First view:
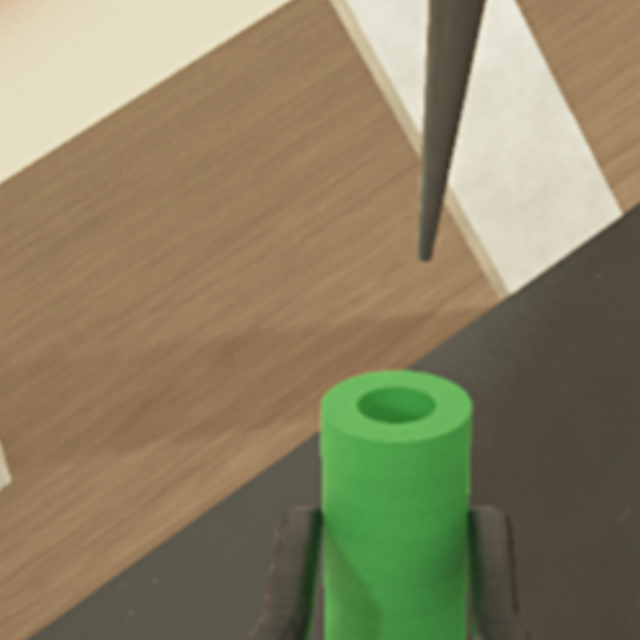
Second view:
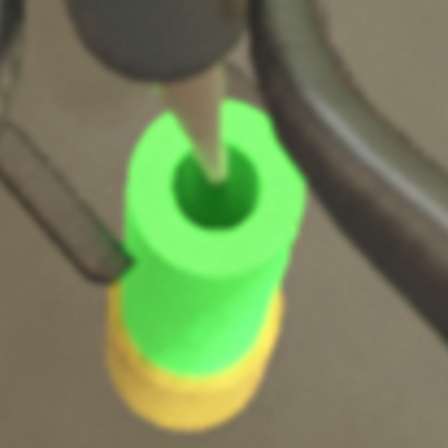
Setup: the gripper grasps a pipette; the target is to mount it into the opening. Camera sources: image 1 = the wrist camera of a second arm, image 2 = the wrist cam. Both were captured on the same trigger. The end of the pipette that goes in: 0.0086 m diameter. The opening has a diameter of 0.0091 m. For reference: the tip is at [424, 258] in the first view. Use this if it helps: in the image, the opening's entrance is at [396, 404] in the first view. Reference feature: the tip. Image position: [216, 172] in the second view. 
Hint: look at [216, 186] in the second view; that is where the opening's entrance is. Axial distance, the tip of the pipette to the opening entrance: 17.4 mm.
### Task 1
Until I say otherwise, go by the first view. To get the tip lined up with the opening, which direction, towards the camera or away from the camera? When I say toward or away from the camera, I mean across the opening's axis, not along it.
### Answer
towards

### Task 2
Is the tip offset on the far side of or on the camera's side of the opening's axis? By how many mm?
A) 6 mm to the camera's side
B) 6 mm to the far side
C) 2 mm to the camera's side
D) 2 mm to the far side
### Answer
D

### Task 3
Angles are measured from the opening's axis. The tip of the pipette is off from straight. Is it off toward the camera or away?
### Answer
away

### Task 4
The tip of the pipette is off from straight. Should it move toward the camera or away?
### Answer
toward
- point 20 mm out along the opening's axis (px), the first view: [396, 242]
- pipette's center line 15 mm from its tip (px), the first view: [440, 133]
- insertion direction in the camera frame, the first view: [-0.01, 0.93, 0.37]
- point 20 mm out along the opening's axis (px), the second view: [227, 126]
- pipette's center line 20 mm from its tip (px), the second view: [196, 106]
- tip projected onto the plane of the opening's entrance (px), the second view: [206, 221]
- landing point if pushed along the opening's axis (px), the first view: [422, 397]

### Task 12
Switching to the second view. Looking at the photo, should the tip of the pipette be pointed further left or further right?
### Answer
It should be pointed further left.

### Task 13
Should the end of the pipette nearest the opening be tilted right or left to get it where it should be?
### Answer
left
